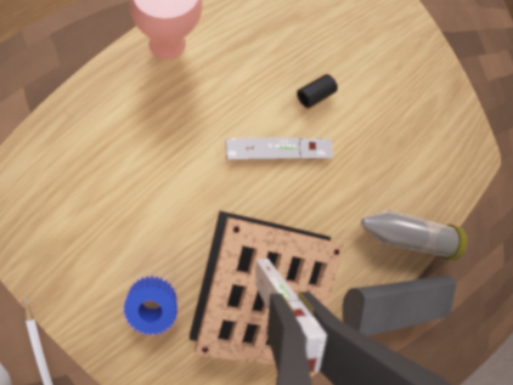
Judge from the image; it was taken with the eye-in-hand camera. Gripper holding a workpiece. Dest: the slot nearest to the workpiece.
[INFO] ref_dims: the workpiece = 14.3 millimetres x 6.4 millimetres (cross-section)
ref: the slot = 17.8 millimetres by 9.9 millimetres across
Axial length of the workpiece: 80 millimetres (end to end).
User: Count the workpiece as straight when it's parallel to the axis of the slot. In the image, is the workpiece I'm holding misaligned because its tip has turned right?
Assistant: Yes
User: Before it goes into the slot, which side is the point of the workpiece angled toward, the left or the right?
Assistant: It's angled toward the right.
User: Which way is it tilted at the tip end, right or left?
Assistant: right
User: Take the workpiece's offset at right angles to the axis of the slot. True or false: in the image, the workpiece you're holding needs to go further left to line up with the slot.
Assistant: True
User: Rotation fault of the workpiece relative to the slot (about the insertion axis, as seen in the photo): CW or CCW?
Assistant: CCW
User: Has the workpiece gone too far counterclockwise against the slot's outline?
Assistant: Yes
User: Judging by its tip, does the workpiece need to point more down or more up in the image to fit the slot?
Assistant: down
